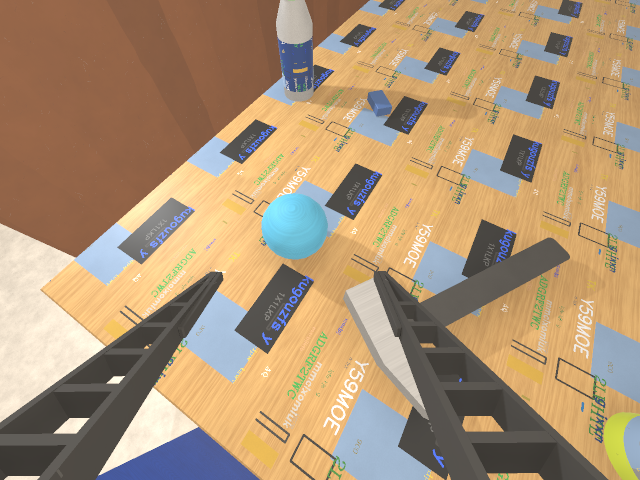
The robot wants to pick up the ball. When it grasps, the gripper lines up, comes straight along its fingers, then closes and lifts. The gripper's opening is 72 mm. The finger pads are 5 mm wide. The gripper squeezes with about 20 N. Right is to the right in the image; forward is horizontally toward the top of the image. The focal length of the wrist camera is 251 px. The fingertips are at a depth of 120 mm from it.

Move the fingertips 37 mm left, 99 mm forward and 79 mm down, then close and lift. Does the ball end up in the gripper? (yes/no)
no

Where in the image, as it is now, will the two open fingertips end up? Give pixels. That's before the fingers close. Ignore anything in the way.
[231, 203] and [308, 202]

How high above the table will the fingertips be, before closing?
58 mm
